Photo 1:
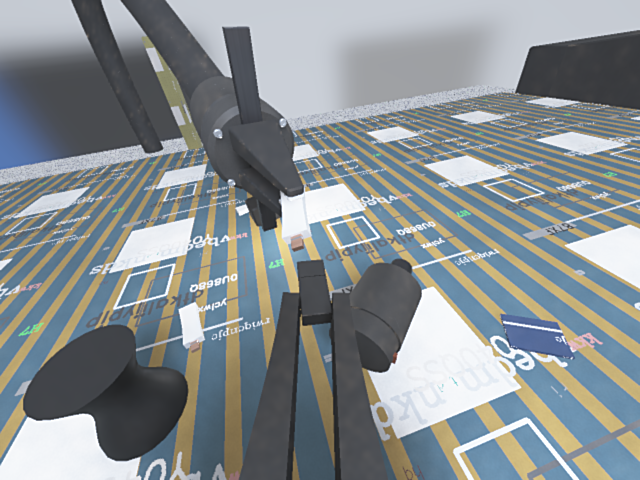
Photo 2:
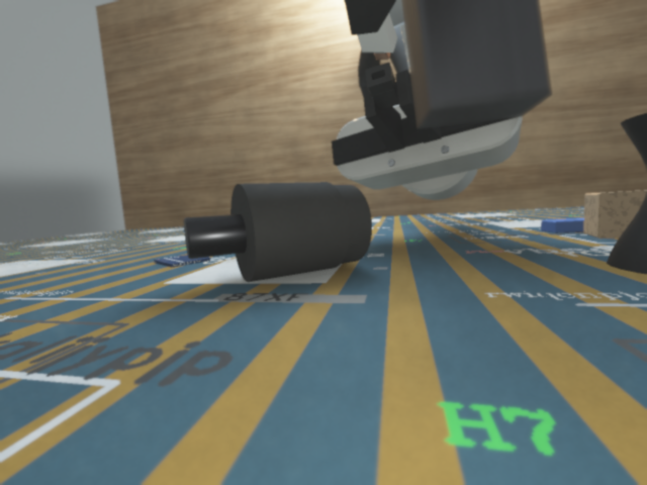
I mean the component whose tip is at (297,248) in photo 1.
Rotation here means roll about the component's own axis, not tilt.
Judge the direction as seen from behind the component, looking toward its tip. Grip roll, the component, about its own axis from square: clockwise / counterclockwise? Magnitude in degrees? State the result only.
Clockwise, 22.2°
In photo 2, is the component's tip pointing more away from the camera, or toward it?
Away
